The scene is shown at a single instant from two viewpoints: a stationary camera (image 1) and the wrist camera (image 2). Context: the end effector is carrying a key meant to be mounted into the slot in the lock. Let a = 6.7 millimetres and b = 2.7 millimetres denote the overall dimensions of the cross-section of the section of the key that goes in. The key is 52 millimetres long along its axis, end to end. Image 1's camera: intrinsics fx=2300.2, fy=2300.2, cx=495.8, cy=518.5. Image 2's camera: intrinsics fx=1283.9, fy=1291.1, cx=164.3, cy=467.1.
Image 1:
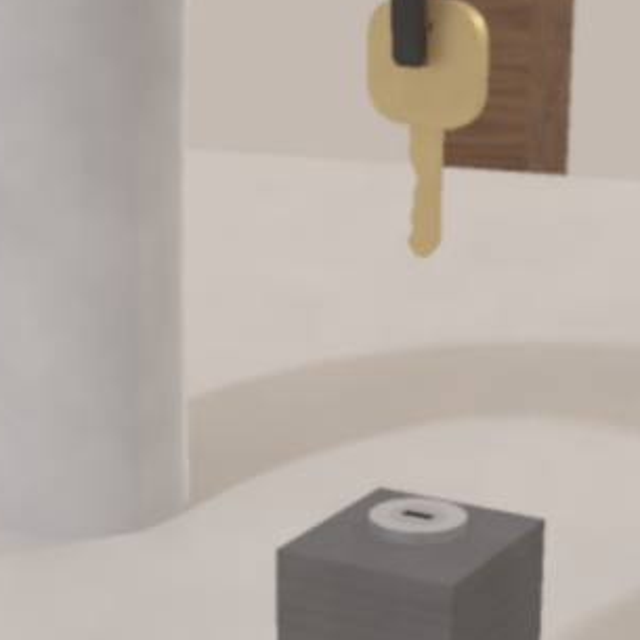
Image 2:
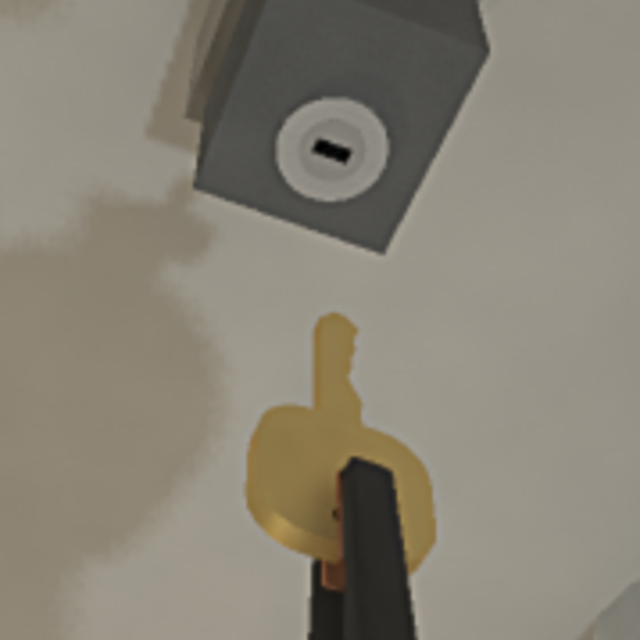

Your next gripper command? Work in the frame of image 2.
It's lined up and straight, so guide it straight in.
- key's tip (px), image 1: [423, 255]
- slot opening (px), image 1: [418, 515]
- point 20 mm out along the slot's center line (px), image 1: [419, 426]
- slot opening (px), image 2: [331, 150]
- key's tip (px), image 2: [336, 320]
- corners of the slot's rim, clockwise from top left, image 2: [317, 137], [353, 150], [346, 164], [310, 151]
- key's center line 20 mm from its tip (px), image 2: [338, 398]
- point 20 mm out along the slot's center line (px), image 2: [333, 203]
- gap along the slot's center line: 57 mm
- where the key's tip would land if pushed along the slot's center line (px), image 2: [331, 151]
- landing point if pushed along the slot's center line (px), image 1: [418, 515]
